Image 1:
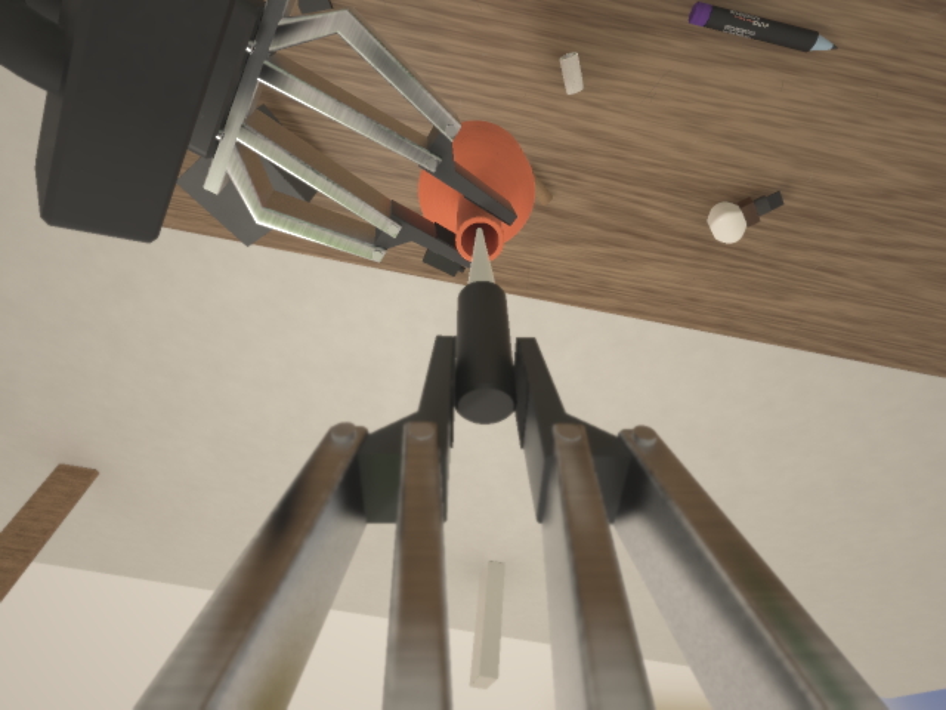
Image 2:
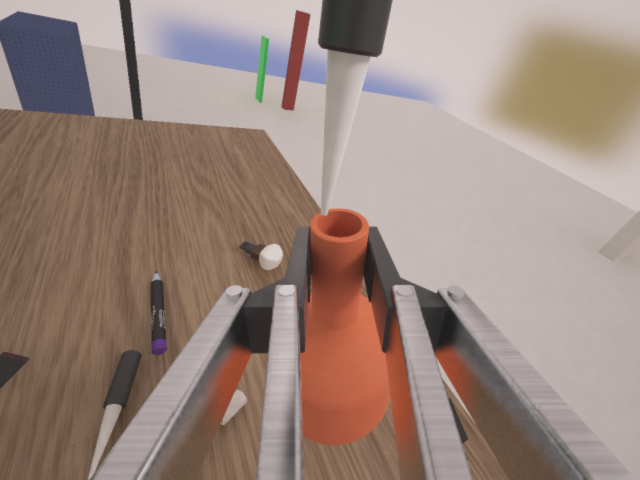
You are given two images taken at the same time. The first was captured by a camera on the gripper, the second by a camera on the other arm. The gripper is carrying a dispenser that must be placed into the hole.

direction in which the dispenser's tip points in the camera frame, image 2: [-0.14, 0.84, 0.53]
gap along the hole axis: 7.3 mm
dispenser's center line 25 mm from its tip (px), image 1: (480, 261)
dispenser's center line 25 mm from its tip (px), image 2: (334, 144)
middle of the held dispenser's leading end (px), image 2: (323, 214)
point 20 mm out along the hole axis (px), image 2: (341, 175)
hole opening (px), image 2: (339, 223)
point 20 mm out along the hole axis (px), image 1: (481, 258)
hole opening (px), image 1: (480, 241)
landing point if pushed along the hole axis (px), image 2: (323, 230)
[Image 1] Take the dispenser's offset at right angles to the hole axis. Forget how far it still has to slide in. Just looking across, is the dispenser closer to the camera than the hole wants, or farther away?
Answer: closer
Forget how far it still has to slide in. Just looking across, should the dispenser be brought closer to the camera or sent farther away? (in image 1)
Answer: farther away
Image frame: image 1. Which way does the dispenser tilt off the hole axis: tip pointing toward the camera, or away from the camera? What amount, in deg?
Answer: toward, 8.7°
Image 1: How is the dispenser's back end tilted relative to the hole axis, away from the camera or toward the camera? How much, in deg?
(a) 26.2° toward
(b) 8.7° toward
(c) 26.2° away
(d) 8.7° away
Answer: d
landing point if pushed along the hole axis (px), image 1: (479, 224)
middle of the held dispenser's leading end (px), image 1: (479, 230)
